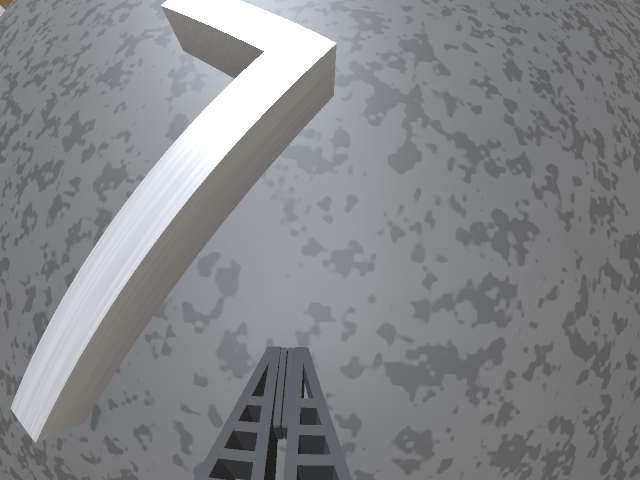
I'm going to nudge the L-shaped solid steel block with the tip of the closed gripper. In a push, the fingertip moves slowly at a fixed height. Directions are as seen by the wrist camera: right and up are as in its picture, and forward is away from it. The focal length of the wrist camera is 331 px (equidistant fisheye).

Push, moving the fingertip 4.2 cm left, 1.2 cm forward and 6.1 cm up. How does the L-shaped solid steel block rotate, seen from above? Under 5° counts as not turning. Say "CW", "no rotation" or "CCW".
no rotation
